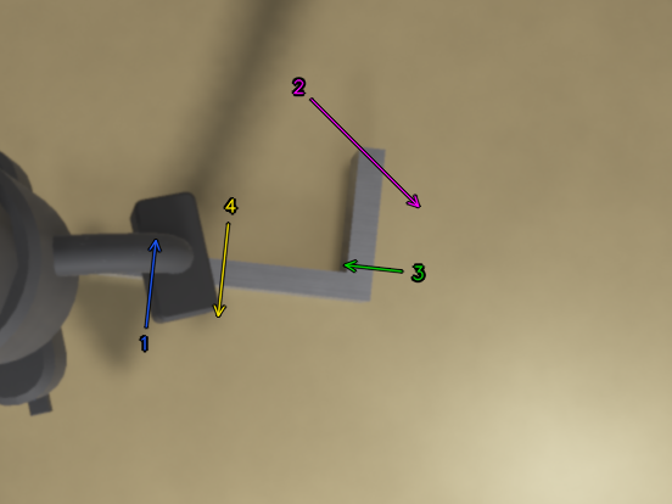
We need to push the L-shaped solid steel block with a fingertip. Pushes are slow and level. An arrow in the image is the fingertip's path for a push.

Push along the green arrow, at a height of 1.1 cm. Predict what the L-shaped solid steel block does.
It slides along with almost no turn.

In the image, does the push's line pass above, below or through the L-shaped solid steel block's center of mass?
Through it

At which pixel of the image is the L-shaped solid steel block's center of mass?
(264, 256)
